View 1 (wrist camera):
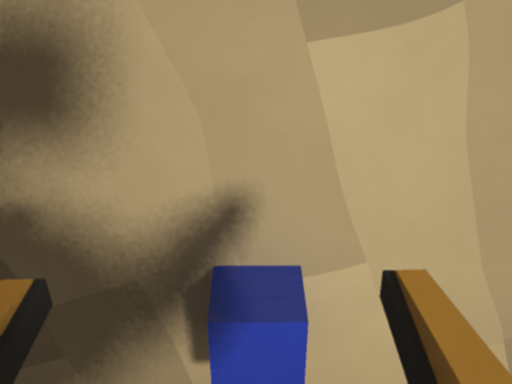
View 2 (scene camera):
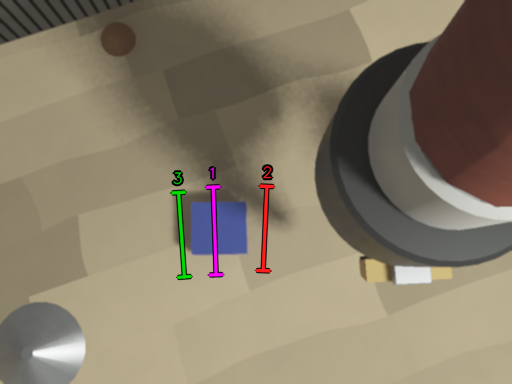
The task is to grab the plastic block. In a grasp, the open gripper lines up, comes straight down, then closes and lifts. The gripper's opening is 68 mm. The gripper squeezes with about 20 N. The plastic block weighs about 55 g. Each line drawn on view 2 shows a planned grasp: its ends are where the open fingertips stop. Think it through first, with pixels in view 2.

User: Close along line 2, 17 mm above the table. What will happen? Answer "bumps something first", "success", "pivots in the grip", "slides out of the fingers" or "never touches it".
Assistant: Open fingertips: (263, 270) and (266, 186)
Way in: clear.
Between the pads: nothing. They close 10 mm to the side of it.
Answer: never touches it
